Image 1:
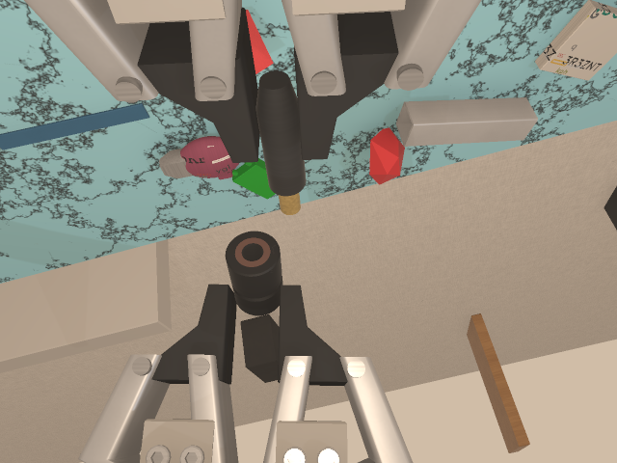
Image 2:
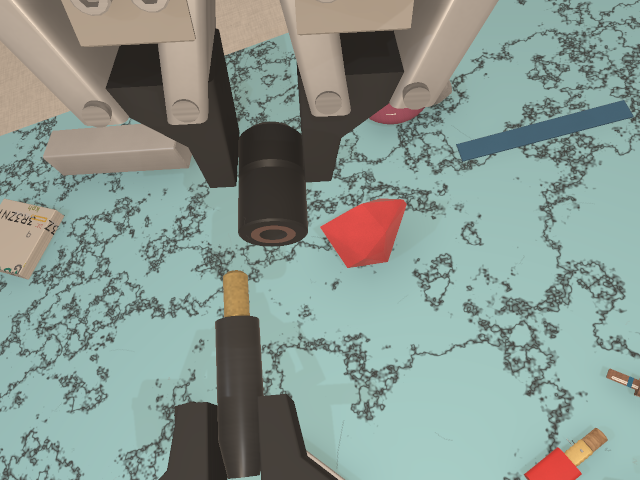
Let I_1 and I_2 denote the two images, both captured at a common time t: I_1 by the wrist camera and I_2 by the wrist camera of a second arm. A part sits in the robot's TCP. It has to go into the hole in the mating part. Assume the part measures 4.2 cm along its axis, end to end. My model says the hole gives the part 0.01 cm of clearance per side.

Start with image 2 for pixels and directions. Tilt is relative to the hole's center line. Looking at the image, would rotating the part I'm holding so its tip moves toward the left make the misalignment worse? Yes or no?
Yes
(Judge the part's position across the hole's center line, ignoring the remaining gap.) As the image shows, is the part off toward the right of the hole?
No
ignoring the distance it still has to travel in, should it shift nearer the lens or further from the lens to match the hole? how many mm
nearer the lens, 12.5 mm
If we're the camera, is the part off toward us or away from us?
away from us
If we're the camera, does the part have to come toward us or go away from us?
toward us
